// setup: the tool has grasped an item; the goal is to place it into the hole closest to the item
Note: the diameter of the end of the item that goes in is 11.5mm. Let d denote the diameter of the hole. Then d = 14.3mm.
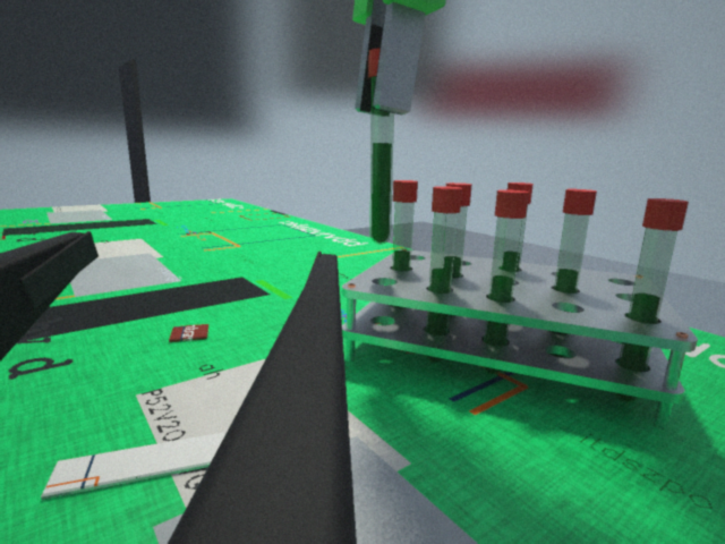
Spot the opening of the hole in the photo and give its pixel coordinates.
[384, 281]
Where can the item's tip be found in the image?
[380, 244]
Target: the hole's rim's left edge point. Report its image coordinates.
[371, 280]
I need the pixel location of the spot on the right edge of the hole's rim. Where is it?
[397, 281]
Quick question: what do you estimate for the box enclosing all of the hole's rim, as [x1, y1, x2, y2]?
[371, 277, 397, 285]
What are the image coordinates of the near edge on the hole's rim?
[384, 285]
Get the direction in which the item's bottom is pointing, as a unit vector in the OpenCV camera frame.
[-0.01, 0.96, 0.27]
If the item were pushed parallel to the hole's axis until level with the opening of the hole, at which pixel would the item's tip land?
[378, 280]
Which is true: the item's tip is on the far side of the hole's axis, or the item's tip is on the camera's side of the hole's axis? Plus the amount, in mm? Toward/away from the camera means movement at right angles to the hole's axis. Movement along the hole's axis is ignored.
Far side, 1.2 mm
